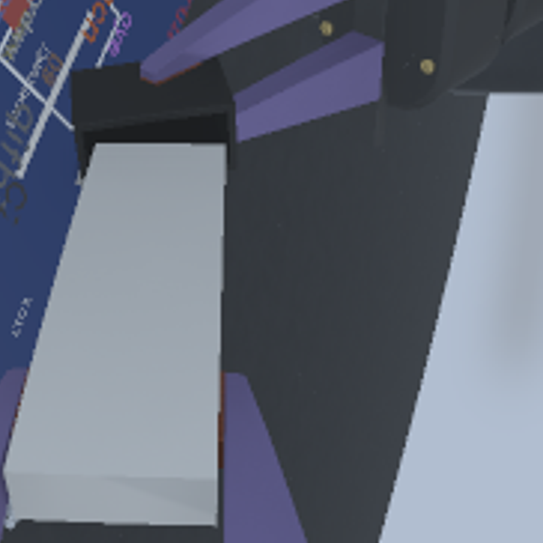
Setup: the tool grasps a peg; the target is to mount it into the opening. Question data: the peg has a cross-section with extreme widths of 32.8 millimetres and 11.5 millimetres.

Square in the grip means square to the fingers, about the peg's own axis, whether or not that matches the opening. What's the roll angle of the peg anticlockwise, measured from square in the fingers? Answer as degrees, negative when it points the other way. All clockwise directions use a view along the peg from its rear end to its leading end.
0.0
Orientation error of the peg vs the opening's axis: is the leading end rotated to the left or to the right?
Right
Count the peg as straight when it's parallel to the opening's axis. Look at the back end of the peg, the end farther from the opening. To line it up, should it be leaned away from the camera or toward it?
Away
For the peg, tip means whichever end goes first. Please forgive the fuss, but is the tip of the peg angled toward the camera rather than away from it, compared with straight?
No
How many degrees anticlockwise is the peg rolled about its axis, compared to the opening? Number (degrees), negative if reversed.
-4.0
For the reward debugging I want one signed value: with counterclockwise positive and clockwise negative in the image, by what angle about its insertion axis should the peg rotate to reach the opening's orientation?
4.0°
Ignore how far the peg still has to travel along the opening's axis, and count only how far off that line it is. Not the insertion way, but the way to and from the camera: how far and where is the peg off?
2 mm too far from the camera
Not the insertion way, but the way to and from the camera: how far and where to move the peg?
2 mm closer to the camera
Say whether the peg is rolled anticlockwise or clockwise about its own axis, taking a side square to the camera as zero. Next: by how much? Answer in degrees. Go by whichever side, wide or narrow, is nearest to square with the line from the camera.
Anticlockwise, 9.2°
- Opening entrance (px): [157, 148]
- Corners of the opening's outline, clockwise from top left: [81, 132], [228, 112], [230, 164], [90, 184]
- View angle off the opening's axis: 32.3°
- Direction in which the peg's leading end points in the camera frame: [-0.03, -0.63, 0.78]
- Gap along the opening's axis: 4 mm
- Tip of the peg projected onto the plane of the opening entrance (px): [159, 155]
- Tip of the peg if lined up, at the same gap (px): [159, 155]
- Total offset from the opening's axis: 2 mm
